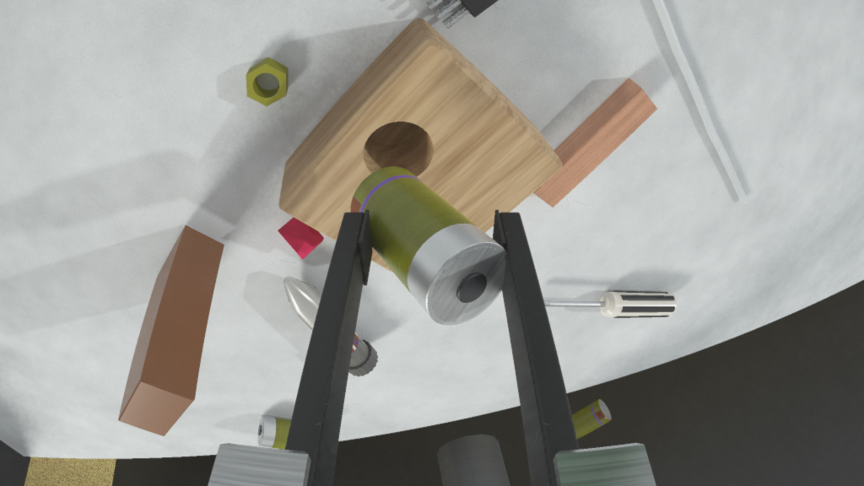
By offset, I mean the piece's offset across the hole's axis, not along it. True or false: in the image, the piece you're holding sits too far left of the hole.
True

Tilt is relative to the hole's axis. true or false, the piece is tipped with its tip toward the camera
false

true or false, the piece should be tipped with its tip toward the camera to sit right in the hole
true

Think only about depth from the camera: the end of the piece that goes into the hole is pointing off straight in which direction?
Away from the camera

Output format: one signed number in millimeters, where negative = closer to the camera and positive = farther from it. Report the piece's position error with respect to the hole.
2.8

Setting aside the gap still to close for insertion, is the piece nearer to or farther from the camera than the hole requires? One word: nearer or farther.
farther

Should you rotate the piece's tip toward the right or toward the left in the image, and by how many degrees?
Toward the right, 21.3°

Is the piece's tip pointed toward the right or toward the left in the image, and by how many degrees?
Toward the left, 21.3°

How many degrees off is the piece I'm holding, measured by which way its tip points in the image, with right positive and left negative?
-21.3°
